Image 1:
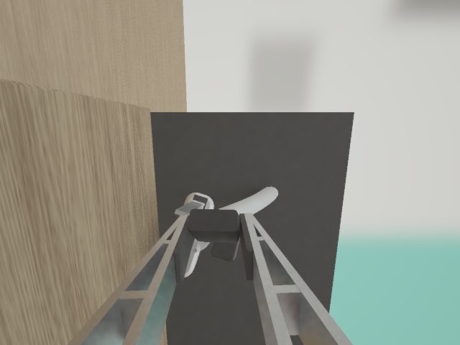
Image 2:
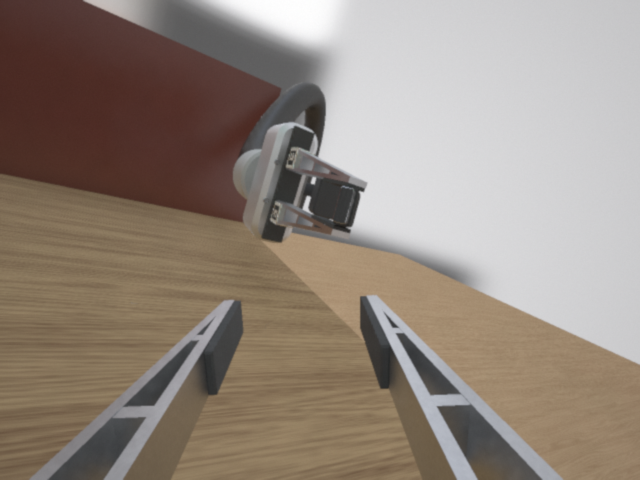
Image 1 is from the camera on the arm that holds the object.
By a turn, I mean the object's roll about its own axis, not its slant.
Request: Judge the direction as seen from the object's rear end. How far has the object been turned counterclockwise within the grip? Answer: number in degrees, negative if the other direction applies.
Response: -4
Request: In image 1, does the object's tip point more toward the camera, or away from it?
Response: Away
